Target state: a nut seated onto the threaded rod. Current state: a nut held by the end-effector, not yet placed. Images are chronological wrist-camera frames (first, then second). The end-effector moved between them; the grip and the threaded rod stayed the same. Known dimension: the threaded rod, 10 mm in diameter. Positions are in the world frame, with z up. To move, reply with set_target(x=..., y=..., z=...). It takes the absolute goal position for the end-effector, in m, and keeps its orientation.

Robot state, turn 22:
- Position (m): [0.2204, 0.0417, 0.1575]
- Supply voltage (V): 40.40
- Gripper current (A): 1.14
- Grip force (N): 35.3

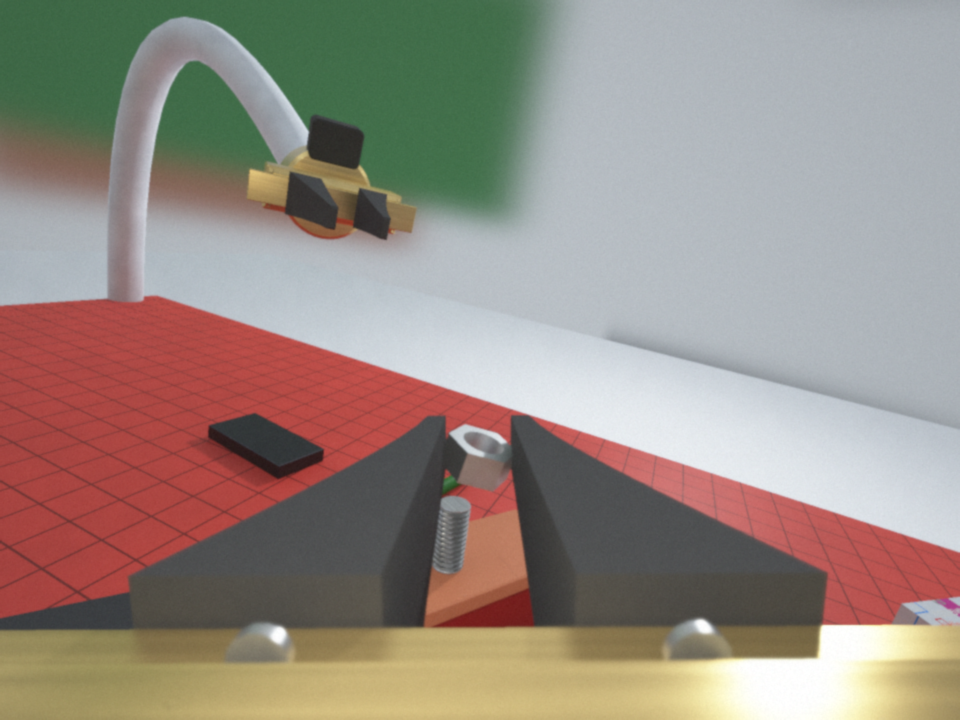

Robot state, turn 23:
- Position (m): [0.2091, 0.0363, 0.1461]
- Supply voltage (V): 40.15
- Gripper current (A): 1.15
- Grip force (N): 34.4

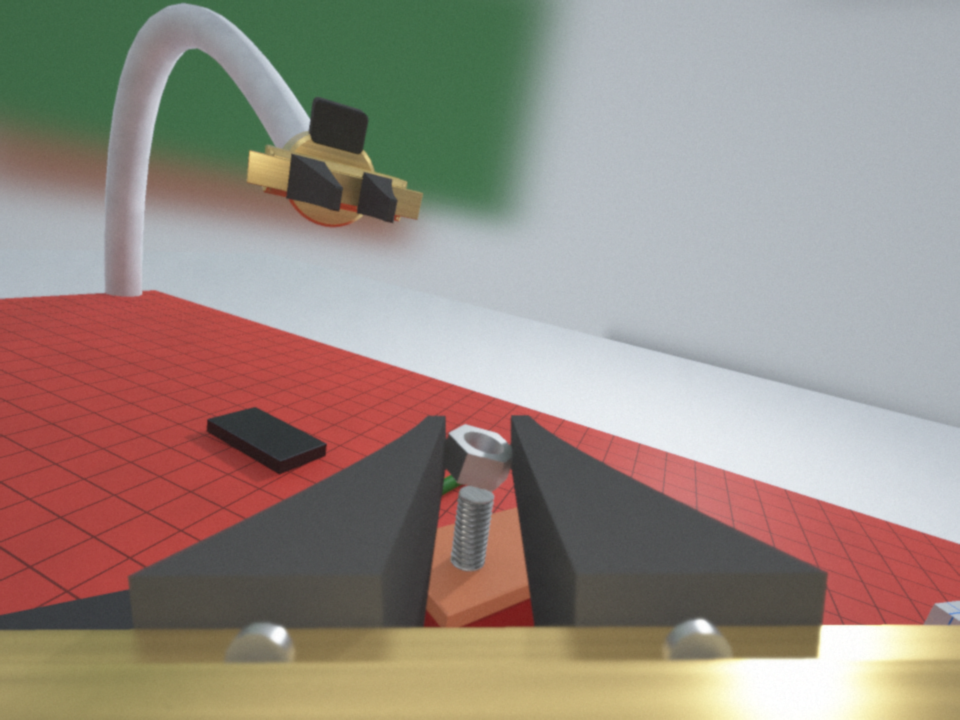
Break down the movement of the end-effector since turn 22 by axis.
[-0.0113, -0.0054, -0.0114]
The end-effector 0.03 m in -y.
set_target(x=0.2091, y=0.0063, z=0.1461)
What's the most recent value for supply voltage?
40.15 V
